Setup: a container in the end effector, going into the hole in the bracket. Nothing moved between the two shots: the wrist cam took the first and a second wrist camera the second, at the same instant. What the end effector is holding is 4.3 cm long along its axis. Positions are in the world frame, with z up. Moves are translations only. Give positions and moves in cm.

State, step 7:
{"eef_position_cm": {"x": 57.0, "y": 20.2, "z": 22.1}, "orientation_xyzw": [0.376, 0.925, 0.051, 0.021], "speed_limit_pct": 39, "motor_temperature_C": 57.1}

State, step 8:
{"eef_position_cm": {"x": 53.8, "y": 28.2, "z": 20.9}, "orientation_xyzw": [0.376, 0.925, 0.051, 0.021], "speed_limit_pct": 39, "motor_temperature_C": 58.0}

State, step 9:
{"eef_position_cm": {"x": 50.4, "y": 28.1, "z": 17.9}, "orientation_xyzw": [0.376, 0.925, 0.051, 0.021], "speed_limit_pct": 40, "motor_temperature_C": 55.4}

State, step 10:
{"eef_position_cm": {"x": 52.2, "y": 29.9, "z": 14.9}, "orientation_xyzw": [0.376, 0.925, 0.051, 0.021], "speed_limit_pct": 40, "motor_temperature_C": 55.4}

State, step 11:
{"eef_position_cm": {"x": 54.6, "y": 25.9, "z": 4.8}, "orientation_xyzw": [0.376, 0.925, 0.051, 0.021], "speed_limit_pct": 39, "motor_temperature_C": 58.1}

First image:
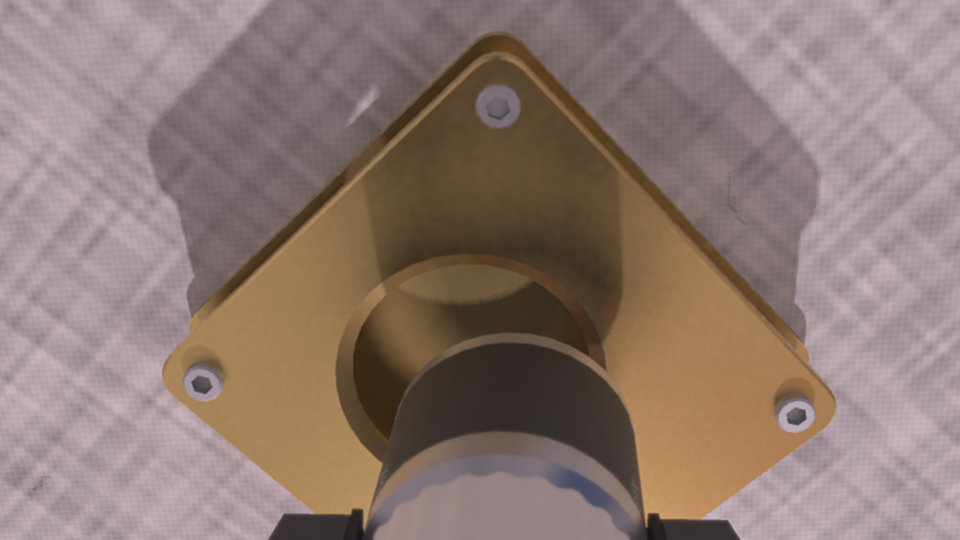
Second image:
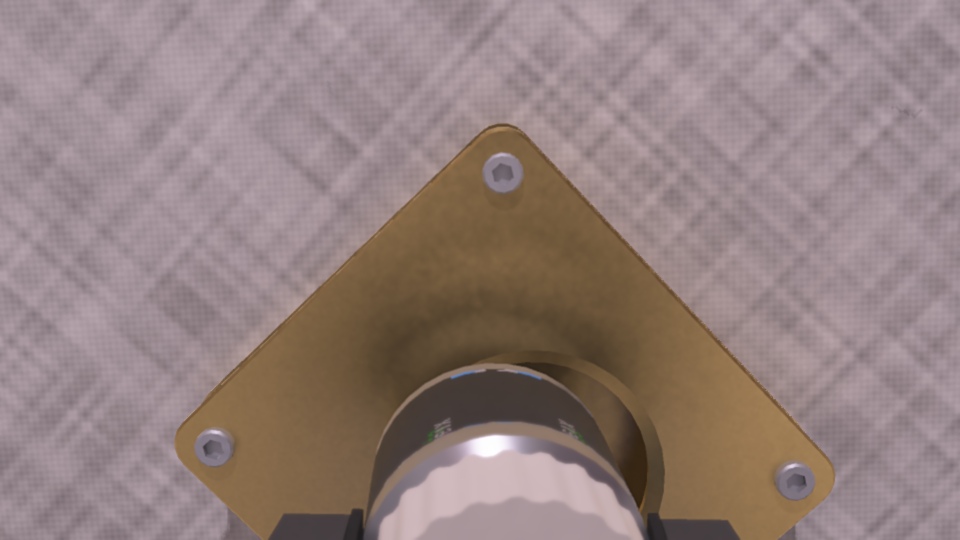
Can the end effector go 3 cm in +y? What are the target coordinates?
{"x": 54.6, "y": 28.9, "z": 4.8}

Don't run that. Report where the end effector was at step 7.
{"x": 57.0, "y": 20.2, "z": 22.1}

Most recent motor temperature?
58.1 C
